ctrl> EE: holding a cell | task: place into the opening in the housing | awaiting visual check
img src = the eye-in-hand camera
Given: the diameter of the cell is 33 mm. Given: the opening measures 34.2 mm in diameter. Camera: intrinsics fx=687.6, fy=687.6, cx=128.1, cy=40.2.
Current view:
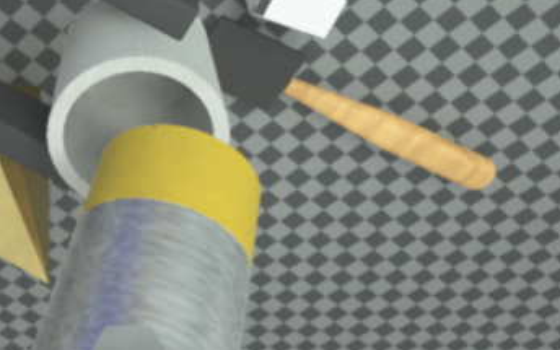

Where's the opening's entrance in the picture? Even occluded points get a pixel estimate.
(138, 138)
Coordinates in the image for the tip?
(178, 180)
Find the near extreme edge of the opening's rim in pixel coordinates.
(133, 71)
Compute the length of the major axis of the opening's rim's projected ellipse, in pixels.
151 px
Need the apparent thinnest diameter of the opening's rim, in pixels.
129 px
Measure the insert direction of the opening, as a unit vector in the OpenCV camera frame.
[0.00, -0.41, 0.91]
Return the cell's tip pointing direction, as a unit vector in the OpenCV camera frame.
[0.24, -0.63, 0.74]
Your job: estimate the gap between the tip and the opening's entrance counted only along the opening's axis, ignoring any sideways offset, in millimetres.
16.5 mm
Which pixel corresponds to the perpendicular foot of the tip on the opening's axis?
(139, 182)
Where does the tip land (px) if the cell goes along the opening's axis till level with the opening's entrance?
(173, 136)
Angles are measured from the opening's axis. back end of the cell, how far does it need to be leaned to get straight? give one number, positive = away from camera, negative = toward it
-15°
